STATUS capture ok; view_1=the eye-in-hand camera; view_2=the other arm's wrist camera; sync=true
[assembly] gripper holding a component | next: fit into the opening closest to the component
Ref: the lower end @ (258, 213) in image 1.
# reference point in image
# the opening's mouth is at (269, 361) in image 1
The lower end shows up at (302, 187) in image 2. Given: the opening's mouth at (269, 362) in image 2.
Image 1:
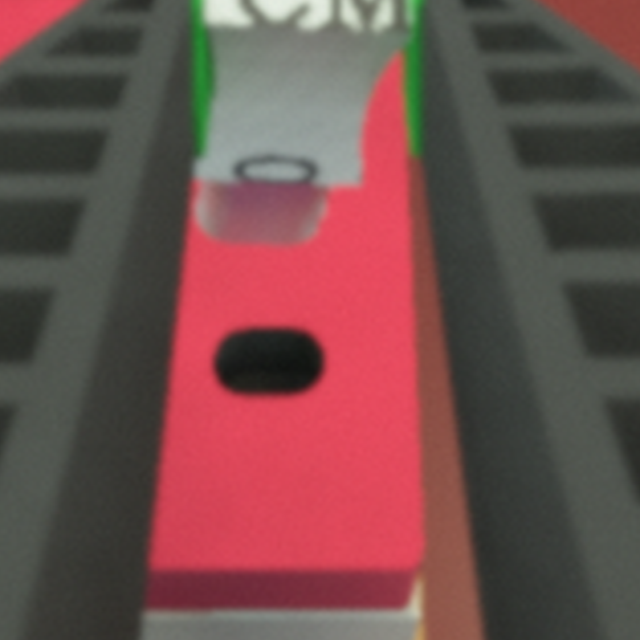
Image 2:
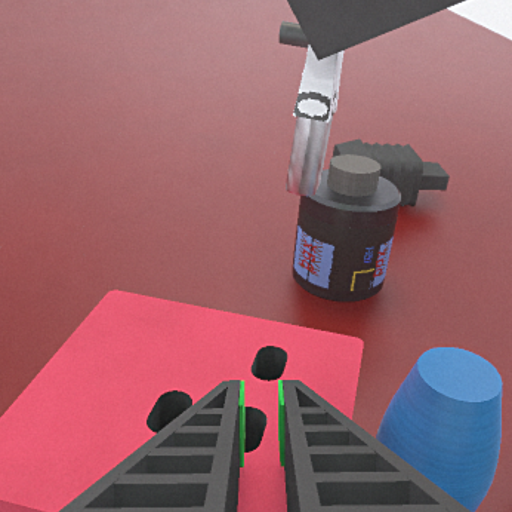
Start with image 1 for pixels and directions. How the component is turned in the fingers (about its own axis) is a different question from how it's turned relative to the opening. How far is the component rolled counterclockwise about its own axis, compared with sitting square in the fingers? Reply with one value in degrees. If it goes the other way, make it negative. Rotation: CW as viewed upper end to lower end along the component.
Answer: -0.2
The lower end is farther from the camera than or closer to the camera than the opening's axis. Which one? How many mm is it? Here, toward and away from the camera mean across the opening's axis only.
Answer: closer, 4 mm
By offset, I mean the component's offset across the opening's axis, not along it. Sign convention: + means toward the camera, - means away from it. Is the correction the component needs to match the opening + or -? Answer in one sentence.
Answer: The correction is -.
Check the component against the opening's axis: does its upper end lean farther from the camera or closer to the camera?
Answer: closer
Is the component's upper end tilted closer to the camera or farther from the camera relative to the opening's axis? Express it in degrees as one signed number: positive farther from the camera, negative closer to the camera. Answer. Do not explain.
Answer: -3.2
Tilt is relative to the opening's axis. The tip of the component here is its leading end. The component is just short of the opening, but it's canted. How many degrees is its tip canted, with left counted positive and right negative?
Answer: +6.6°
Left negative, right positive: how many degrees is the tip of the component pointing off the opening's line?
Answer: -6.6°
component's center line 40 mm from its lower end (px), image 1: (298, 41)
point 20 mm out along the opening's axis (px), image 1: (265, 304)
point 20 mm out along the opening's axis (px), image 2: (275, 305)
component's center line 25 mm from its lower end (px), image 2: (321, 80)
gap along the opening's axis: 55 mm
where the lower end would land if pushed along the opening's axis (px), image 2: (282, 365)
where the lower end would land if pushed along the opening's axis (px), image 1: (269, 389)
